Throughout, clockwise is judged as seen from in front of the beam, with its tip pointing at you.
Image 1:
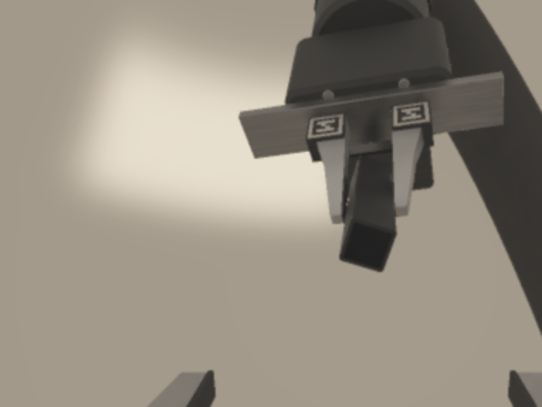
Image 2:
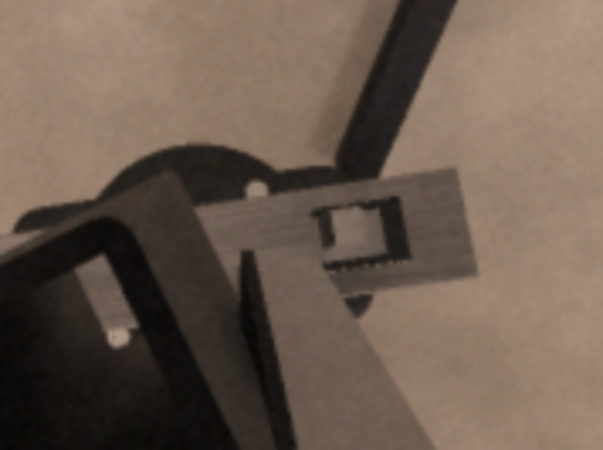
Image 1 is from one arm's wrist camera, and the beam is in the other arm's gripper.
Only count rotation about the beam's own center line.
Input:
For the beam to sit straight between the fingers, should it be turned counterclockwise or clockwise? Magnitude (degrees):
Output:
26° counterclockwise

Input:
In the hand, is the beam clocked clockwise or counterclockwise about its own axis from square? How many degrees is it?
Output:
26° clockwise

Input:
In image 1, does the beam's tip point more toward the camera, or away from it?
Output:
toward
